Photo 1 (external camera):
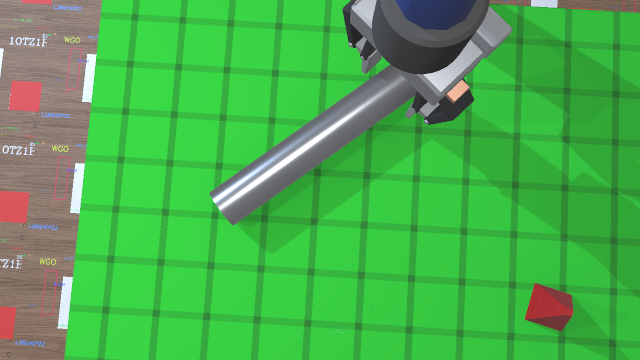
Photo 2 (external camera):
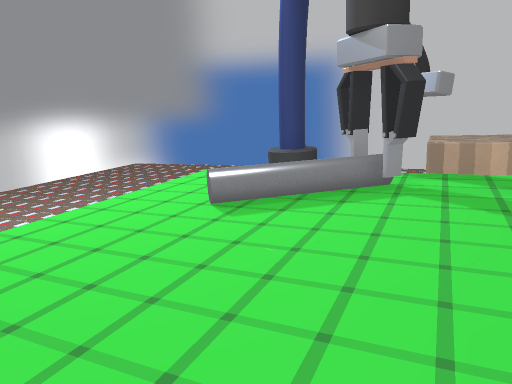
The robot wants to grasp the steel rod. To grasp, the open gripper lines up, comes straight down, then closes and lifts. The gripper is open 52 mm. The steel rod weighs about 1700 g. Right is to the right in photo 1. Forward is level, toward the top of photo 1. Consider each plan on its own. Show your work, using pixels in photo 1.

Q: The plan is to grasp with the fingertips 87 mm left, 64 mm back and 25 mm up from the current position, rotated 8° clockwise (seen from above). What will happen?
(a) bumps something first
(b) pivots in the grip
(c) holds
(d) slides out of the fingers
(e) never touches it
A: Open fingertips: (280, 127) and (314, 175)
Their height above the table: 40 mm
Way in: clear.
Between the pads: nothing. They close 3 mm short of it.
Answer: e

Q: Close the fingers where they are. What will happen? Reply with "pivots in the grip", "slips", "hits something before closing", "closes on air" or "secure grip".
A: Open fingertips: (373, 67) and (412, 107)
Their height above the table: 15 mm
Way in: clear.
The fingers overlap it by 21 mm from their tips.
Width at the pads: 39 mm
Once gripped, the pads press on it about 5° from head-on.
Weight: about 1700 g
Center of mass: (314, 142), 90 mm horizontally from the middle of where it's gripped
That's more twist than the pads can resist.
Answer: pivots in the grip
